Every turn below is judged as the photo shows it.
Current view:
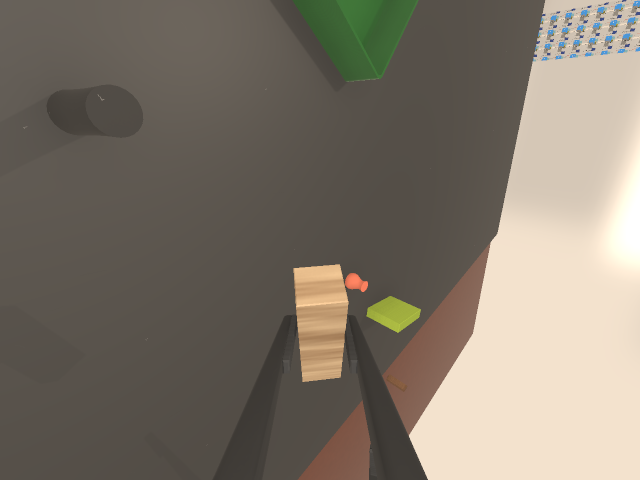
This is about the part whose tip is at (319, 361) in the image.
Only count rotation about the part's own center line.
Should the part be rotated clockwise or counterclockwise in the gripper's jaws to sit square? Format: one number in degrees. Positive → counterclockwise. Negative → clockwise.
-7
